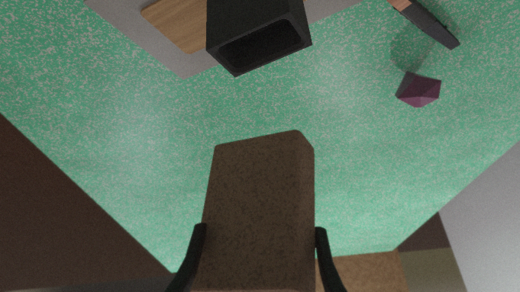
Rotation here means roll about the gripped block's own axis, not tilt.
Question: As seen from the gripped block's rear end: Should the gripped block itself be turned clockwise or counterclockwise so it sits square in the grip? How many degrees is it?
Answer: 28° clockwise

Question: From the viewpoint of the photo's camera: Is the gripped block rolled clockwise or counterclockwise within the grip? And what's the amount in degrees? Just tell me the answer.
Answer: 28° counterclockwise

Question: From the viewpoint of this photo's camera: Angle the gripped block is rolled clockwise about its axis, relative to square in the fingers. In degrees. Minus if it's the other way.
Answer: -28

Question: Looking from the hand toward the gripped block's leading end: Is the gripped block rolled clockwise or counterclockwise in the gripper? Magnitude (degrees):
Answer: 28° counterclockwise
